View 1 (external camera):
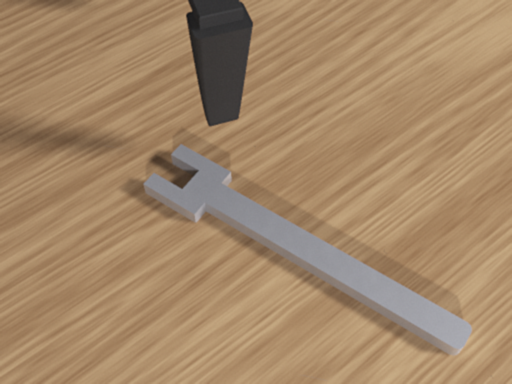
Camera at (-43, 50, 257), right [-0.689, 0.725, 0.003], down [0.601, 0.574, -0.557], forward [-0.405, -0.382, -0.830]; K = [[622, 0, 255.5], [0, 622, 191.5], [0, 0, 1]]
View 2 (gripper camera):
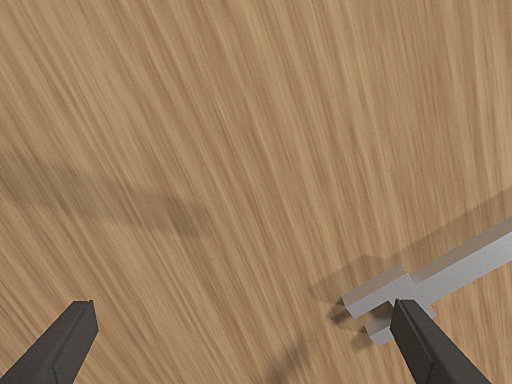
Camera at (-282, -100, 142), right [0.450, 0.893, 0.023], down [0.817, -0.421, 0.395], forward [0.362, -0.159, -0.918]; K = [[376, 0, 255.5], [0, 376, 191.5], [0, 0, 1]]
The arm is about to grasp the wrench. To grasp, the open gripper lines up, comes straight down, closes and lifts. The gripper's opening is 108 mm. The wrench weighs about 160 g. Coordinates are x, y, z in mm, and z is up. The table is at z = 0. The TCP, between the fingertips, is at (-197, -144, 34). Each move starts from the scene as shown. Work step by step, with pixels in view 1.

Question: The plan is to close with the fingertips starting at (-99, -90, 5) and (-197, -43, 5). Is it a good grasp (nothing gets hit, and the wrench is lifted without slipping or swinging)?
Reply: Open fingertips: (118, 250) and (332, 181)
Their height above the table: 5 mm
Way in: clear.
The fingers overlap it by 3 mm from their tips.
Width at the pads: 35 mm
Once gripped, the pads press on it head-on.
Weight: about 160 g
Center of mass: (287, 239), 29 mm horizontally from the middle of where it's gripped
The pads can hold that.
Answer: Yes

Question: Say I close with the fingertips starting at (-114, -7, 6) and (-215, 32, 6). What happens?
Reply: Open fingertips: (272, 347) and (485, 251)
Their height above the table: 6 mm
Way in: clear.
The fingers overlap it by 2 mm from their tips.
Width at the pads: 23 mm
Once gripped, the pads press on it head-on.
Weight: about 160 g
Center of mass: (287, 239), 52 mm horizontally from the middle of where it's gripped
The pads can hold that.
Answer: It's held firmly, and lifts cleanly.

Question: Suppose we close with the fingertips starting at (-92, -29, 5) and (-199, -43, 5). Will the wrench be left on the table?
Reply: Open fingertips: (198, 349) and (335, 178)
Their height above the table: 5 mm
Way in: clear.
The fingers overlap it by 3 mm from their tips.
Width at the pads: 13 mm
Once gripped, the pads press on it head-on.
Weight: about 160 g
Center of mass: (287, 239), 0 mm horizontally from the middle of where it's gripped
The pads can hold that.
Answer: No

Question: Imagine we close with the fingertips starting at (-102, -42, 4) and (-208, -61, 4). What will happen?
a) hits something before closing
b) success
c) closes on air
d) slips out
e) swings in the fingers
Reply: Open fingertips: (194, 314) and (320, 149)
Their height above the table: 4 mm
Way in: clear.
The fingers overlap it by 4 mm from their tips.
Width at the pads: 13 mm
Once gripped, the pads press on it head-on.
Weight: about 160 g
Center of mass: (287, 239), 13 mm horizontally from the middle of where it's gripped
The pads can hold that.
Answer: b
